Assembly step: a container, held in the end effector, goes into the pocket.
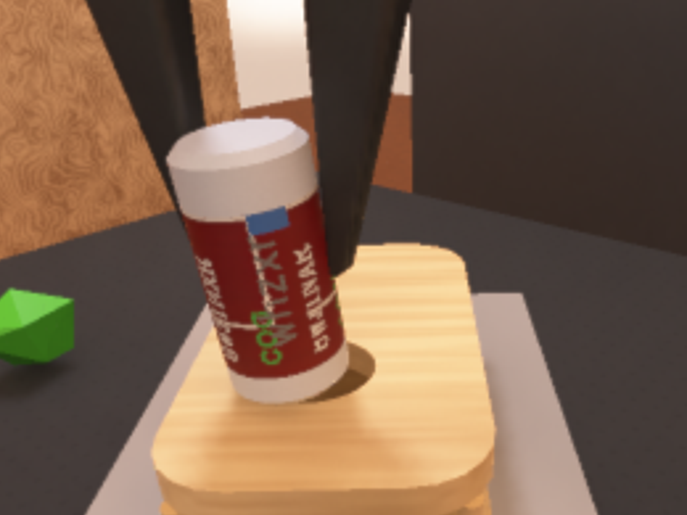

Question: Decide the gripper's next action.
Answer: Tilt the container's top 6° right and 3° to the far side, pivoting on its leading end. Move the container 4.5 mm right and 5.0 mm to the far side. Then push it straight in.
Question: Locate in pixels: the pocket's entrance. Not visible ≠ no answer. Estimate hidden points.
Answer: (312, 368)
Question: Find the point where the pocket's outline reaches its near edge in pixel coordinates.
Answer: (316, 402)
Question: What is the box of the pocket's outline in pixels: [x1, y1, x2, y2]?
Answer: [248, 338, 375, 402]
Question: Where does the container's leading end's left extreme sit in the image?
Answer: (242, 384)
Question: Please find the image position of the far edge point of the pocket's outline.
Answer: (308, 339)
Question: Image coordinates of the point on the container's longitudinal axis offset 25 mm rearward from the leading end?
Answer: (267, 270)
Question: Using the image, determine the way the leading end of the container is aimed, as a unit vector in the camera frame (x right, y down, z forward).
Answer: [0.10, 0.85, 0.51]
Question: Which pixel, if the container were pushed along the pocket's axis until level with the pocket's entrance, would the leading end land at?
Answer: (293, 382)
